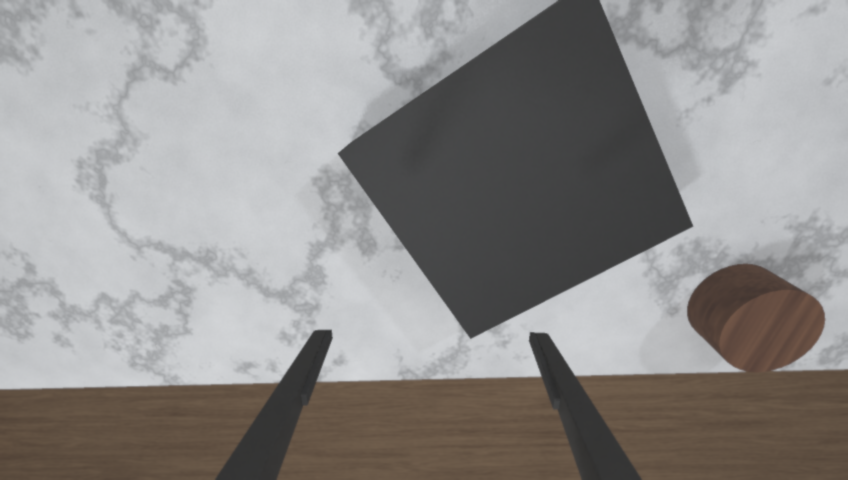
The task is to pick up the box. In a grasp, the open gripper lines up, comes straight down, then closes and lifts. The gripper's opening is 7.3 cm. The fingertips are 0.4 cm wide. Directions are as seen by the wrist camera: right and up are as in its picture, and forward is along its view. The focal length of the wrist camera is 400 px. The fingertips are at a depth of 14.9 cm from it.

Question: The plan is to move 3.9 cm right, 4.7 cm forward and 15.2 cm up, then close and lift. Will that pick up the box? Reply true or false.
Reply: false

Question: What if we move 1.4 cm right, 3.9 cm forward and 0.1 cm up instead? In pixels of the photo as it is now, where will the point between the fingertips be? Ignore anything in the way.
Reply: (459, 312)

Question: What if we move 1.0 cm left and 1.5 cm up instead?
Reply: (403, 294)
